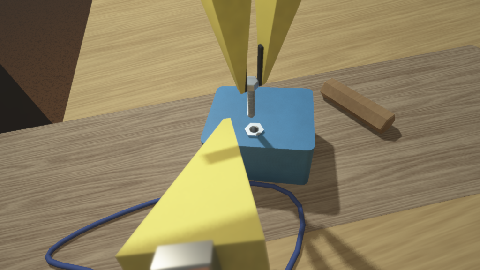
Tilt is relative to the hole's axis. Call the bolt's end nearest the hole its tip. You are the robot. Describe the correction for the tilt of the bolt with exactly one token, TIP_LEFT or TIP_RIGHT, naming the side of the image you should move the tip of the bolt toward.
TIP_RIGHT
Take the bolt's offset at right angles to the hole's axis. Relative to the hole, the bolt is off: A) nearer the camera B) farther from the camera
B
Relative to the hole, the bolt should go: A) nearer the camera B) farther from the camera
A
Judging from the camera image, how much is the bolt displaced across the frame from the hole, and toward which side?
1.8 mm toward the left
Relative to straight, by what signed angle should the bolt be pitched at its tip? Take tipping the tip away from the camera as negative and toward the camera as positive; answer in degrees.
+11°
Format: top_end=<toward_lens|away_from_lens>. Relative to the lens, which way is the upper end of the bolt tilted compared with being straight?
top_end=toward_lens
